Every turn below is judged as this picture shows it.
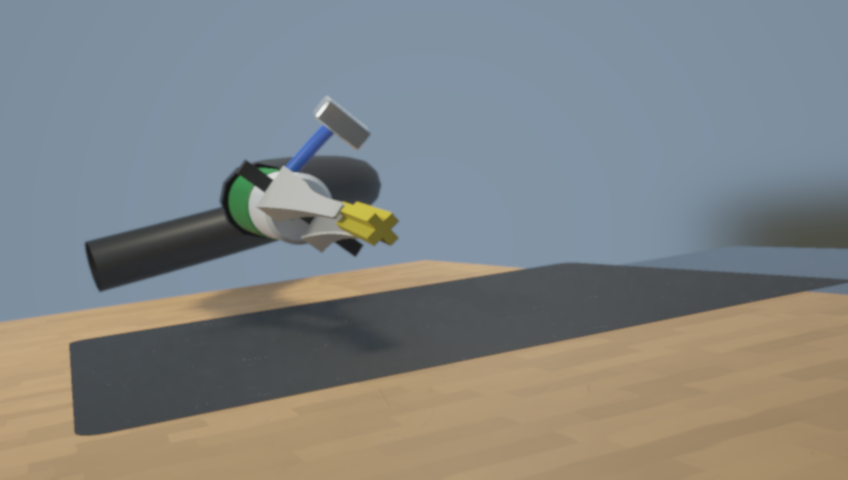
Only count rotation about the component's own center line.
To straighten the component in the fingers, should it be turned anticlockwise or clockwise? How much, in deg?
10° anticlockwise
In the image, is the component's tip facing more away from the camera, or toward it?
toward
